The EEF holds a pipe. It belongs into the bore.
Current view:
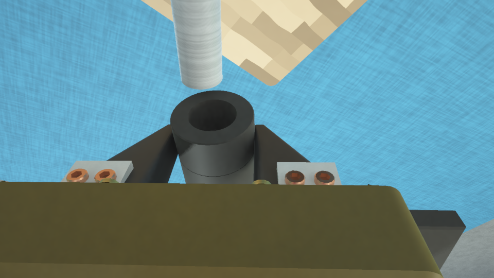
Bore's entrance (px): (212, 114)
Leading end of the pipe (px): (201, 77)
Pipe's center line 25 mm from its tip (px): (196, 11)
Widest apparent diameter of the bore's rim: 49 px
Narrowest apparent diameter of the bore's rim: 31 px
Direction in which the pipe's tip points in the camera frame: [-0.04, 0.72, 0.69]
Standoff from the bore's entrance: 5 mm
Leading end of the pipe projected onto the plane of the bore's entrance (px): (203, 88)
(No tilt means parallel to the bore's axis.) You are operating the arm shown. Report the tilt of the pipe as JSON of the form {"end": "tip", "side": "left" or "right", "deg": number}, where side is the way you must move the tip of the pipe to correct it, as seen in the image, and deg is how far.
{"end": "tip", "side": "right", "deg": 3.3}
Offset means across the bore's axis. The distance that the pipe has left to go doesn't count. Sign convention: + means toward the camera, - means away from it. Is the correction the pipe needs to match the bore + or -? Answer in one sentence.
The correction is +.
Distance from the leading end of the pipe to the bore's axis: 16 mm
